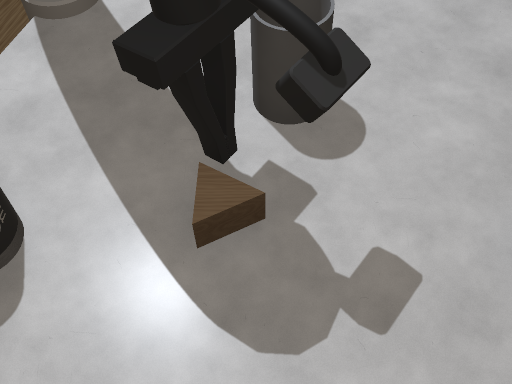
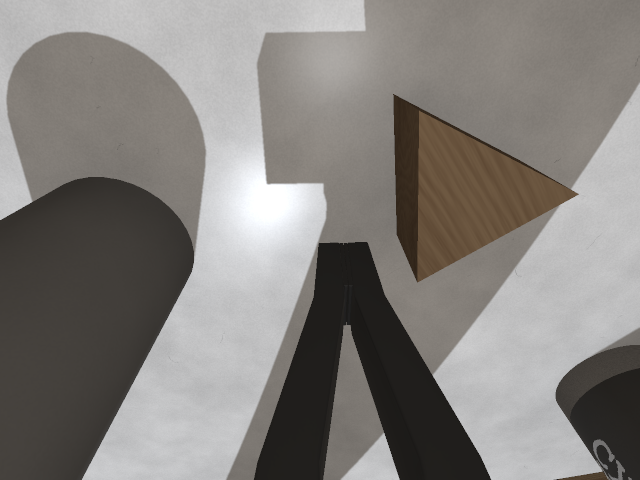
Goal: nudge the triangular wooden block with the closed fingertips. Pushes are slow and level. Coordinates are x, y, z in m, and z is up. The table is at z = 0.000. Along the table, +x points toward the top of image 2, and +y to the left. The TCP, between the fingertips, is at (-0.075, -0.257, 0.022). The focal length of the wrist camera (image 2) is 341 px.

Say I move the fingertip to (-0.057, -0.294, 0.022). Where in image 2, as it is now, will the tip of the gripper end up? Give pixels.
(437, 221)

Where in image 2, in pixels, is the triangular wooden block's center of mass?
(451, 183)

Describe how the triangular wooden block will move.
It slides, and turns counterclockwise by about 30° (seen from above).

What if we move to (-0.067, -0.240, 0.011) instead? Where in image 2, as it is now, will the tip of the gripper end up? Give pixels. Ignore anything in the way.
(300, 233)

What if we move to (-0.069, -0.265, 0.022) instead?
(361, 249)

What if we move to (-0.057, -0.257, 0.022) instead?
(344, 223)
